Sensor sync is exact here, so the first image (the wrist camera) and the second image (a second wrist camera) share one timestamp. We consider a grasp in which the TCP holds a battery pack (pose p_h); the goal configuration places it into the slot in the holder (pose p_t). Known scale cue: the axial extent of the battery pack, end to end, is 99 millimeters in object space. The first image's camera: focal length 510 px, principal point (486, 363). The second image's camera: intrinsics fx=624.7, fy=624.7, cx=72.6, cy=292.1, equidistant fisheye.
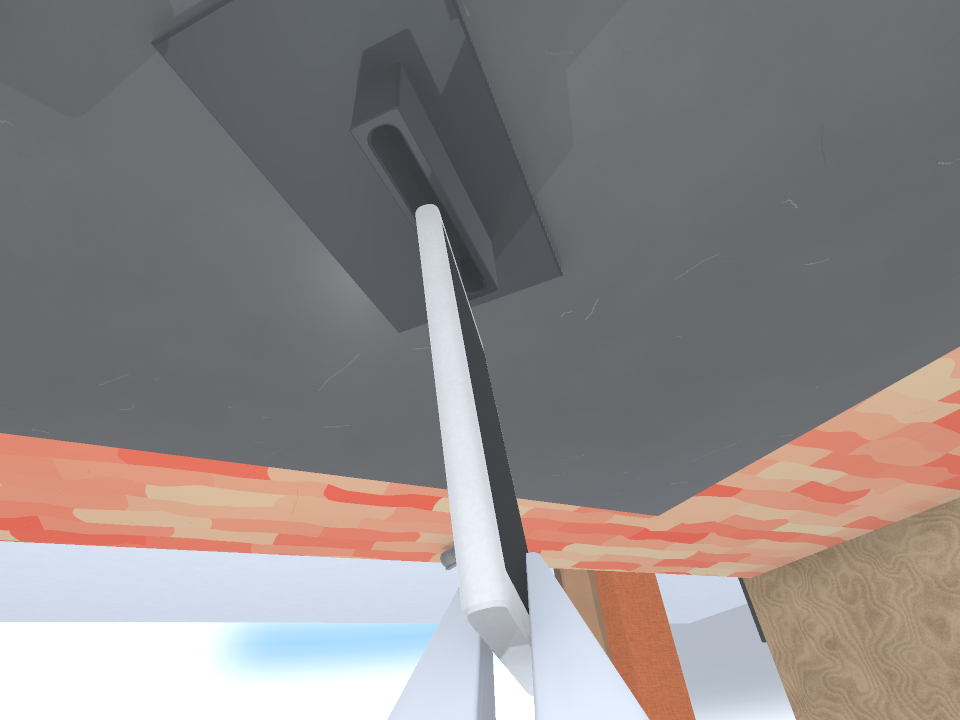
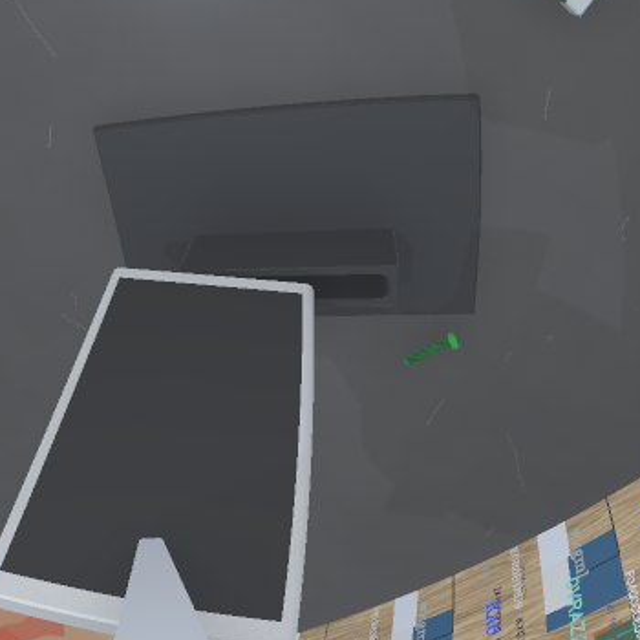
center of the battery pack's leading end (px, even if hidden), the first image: (453, 287)
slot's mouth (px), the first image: (435, 223)
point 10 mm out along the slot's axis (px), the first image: (436, 247)
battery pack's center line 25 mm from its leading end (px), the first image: (463, 345)
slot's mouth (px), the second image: (286, 289)
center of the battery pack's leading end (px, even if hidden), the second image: (212, 283)
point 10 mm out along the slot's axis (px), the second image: (282, 308)
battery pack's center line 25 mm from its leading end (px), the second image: (199, 344)
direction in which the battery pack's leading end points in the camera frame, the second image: [0.29, -0.60, 0.75]
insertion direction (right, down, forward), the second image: [0.38, -0.51, 0.77]
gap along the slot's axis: 3.9 mm
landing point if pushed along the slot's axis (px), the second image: (214, 276)
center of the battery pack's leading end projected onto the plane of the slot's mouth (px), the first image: (452, 278)
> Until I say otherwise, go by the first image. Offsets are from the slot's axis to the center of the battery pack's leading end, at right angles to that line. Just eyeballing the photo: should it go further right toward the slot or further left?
It should go further left.
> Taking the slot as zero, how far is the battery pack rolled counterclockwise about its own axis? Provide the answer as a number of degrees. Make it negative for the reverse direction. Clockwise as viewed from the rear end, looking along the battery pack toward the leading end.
-10
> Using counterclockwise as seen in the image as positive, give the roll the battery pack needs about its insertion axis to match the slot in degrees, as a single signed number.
10
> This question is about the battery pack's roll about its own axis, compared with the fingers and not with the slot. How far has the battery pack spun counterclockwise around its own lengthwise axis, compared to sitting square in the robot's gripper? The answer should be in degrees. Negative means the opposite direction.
0
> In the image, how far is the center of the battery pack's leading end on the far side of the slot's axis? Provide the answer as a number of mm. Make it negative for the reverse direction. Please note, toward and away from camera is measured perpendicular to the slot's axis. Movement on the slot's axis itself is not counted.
20.1
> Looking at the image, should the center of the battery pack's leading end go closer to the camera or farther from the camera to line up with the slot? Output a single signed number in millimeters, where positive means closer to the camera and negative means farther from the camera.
20.1
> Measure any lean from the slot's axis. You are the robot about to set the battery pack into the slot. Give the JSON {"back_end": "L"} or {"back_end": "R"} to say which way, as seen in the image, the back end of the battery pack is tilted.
{"back_end": "R"}
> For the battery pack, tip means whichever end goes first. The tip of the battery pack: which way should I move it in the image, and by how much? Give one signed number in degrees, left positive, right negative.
-4°
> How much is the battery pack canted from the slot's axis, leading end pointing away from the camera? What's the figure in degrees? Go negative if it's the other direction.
6
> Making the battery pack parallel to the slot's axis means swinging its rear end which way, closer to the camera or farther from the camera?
farther
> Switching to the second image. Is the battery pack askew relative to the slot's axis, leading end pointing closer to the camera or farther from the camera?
closer
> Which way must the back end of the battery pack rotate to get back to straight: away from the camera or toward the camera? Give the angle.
Toward the camera, 4°
